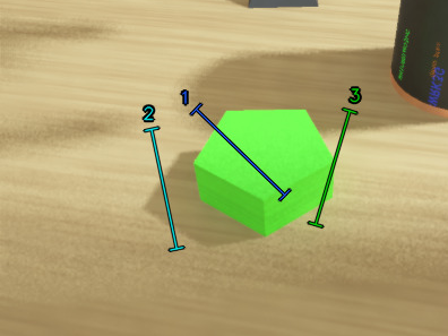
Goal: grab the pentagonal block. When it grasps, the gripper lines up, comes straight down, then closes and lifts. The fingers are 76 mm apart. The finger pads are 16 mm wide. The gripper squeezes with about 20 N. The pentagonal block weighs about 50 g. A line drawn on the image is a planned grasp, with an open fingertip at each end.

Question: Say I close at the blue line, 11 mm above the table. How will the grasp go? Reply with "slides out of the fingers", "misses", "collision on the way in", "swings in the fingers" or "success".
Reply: collision on the way in
